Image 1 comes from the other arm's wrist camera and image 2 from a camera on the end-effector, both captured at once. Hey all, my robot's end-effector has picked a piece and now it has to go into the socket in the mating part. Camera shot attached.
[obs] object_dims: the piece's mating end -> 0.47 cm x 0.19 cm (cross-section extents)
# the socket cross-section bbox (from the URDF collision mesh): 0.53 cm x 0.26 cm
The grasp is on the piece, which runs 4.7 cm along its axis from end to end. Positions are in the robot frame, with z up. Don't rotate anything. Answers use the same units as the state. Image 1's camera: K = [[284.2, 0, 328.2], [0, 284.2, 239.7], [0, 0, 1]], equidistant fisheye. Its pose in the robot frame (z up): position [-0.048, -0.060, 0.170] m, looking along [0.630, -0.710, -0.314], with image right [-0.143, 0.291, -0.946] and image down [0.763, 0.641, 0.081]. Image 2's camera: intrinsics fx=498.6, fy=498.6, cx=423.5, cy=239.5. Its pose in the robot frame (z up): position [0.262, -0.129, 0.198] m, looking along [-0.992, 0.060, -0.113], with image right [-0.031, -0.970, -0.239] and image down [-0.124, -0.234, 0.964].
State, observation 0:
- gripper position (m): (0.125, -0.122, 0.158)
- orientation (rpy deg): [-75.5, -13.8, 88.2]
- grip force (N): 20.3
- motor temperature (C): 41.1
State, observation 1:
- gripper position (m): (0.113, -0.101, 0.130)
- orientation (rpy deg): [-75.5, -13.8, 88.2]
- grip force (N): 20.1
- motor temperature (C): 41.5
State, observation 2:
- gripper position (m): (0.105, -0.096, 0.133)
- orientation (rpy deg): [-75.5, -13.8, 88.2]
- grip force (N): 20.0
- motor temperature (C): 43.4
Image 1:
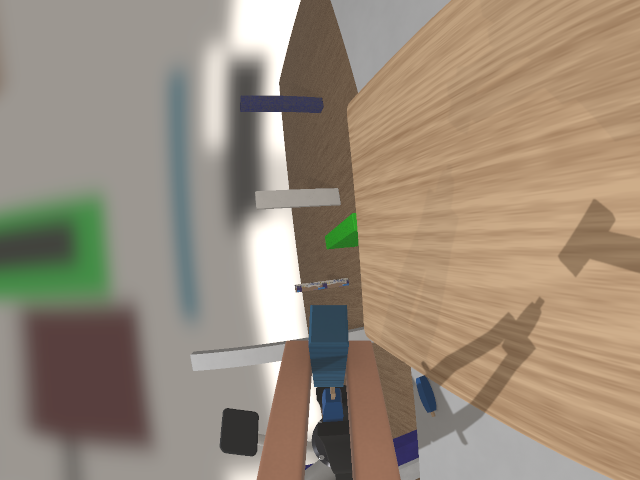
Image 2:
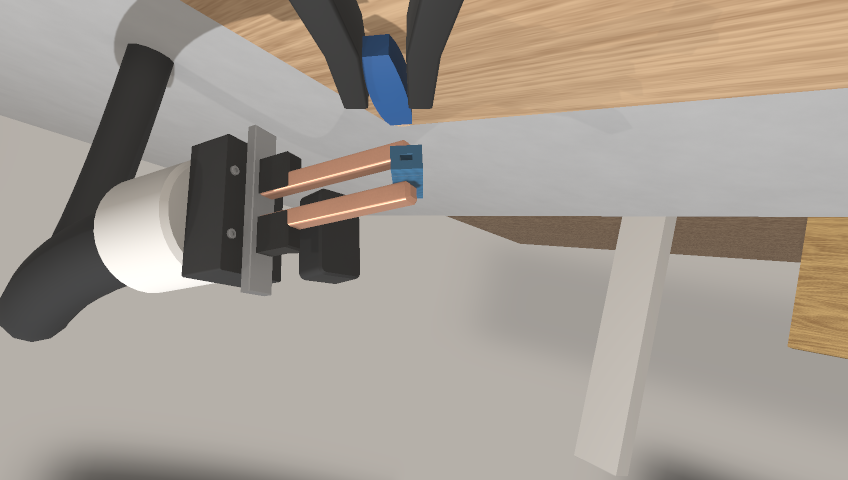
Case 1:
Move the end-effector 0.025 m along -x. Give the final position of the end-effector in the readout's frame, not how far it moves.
(0.080, -0.096, 0.133)

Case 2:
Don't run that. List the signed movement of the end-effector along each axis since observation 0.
(-0.020, 0.026, -0.025)

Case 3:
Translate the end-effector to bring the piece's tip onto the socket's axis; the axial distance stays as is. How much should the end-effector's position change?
(0.000, -0.001, 0.002)
